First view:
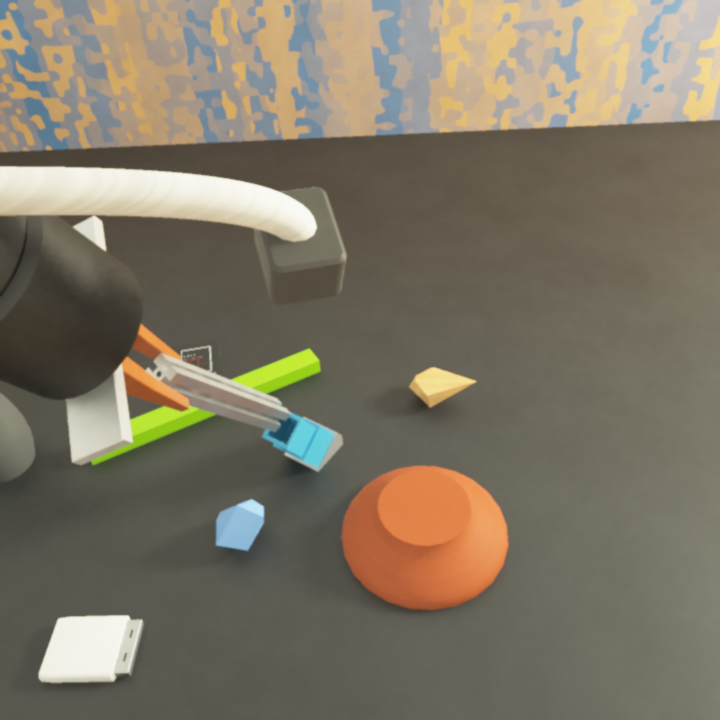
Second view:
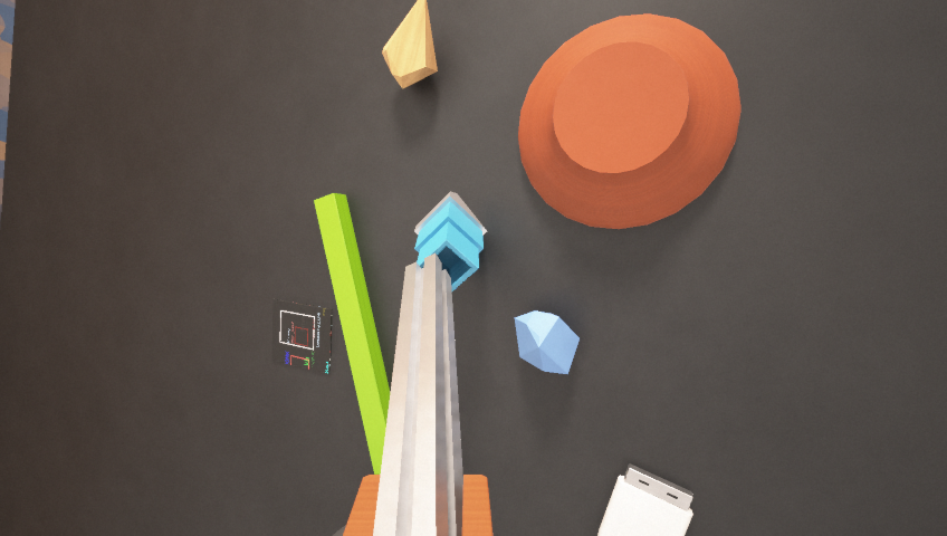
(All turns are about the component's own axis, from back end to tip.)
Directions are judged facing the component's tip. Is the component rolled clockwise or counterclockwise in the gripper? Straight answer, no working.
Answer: Clockwise

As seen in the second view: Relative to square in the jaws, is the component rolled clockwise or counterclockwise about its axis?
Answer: Counterclockwise

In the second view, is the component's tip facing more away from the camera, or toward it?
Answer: Away
